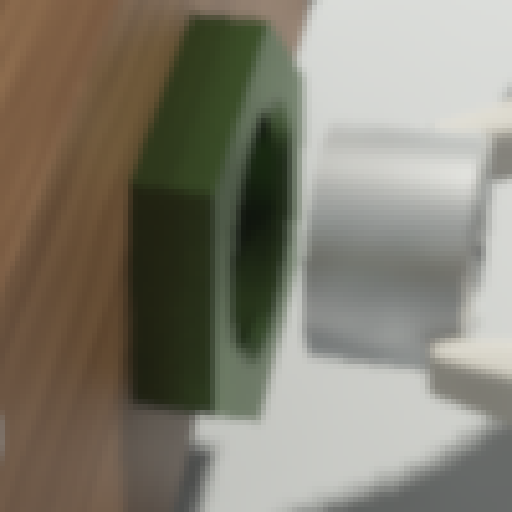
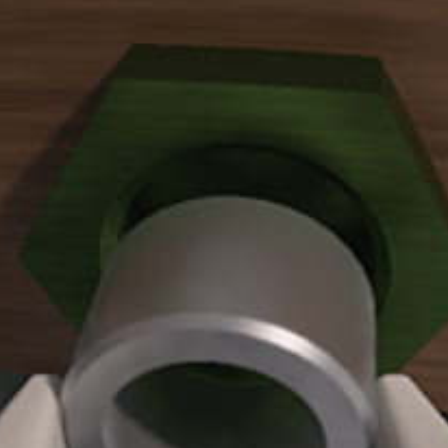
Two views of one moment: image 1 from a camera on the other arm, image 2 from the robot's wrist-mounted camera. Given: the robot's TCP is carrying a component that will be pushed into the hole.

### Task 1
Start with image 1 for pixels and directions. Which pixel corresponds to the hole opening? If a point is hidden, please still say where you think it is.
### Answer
(263, 232)
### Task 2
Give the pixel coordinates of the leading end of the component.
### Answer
(325, 238)
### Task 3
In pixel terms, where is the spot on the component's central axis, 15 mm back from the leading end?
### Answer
(434, 249)
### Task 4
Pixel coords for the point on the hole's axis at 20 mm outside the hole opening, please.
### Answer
(407, 247)
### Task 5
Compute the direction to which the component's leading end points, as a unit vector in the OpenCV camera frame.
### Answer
[-0.99, -0.09, 0.10]
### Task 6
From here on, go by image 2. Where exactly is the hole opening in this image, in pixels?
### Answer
(243, 272)
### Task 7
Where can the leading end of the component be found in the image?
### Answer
(235, 315)
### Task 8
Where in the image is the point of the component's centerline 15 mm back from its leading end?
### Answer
(221, 402)
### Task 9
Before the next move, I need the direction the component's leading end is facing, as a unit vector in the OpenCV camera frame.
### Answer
[0.14, -0.67, 0.73]
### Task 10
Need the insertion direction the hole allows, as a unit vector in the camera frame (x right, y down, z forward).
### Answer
[0.15, -0.67, 0.73]
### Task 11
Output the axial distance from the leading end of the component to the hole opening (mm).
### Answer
8.7
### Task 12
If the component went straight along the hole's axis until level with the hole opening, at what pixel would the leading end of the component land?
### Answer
(243, 272)
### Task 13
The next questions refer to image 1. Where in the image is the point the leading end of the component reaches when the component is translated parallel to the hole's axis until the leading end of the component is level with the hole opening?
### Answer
(263, 232)
